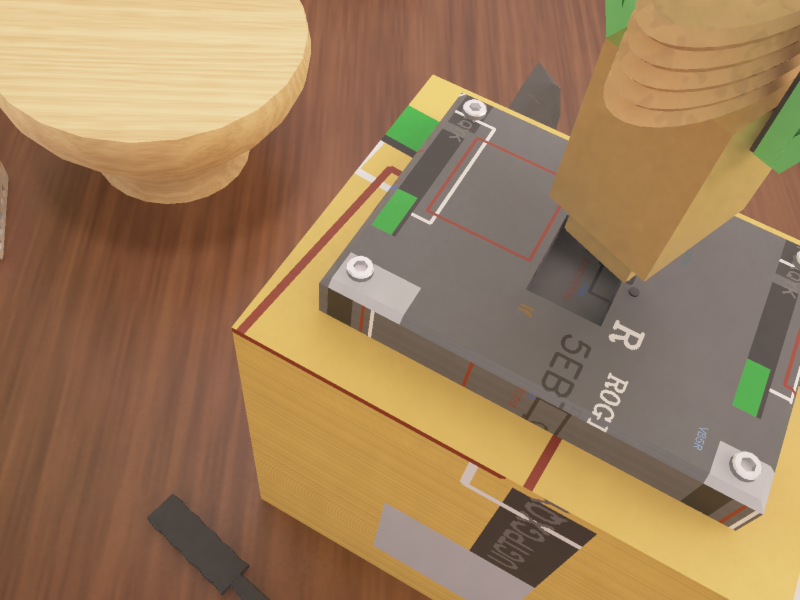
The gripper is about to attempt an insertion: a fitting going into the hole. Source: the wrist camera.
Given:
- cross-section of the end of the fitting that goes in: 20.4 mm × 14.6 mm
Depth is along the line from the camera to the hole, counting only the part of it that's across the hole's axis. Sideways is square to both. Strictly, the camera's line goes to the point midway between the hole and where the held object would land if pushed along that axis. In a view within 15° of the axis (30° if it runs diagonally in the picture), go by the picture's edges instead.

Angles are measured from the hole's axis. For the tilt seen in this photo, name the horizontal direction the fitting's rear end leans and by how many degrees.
Left, 2°
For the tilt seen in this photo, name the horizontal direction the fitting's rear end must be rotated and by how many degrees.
Right, 2°
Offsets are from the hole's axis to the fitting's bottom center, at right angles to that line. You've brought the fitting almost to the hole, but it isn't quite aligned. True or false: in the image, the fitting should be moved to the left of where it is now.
True
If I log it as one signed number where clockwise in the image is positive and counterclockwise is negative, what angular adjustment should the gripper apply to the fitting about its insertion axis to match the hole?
-23°
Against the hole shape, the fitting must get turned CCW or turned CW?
CCW
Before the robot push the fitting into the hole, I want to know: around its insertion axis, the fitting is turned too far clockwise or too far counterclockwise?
Too far clockwise
